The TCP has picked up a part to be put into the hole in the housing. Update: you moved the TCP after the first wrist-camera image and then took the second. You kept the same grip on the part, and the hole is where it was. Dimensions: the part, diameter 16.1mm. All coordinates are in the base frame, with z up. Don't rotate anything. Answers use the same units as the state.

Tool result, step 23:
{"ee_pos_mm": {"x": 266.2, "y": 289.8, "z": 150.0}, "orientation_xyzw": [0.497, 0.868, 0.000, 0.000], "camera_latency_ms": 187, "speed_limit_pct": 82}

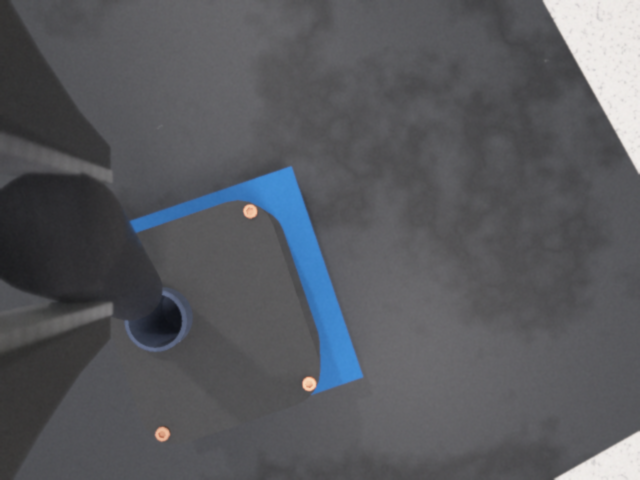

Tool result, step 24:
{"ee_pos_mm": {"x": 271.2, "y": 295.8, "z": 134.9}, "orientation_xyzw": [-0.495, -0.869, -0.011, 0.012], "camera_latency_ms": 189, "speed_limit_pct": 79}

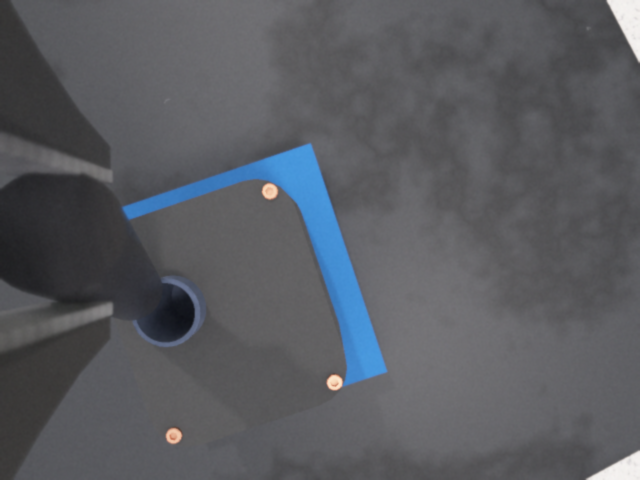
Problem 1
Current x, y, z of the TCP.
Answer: {"x": 271.2, "y": 295.8, "z": 134.9}
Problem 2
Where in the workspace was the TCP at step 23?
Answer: {"x": 266.2, "y": 289.8, "z": 150.0}
